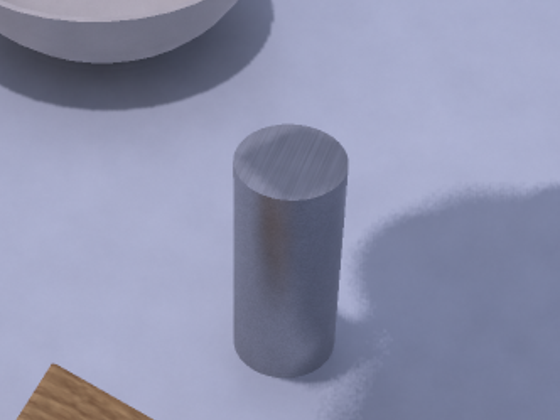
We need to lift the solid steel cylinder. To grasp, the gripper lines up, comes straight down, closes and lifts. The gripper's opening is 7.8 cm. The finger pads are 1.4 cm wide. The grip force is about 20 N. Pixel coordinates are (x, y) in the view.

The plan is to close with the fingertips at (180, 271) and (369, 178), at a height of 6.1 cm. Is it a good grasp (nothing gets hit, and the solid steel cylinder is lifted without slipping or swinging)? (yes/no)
yes
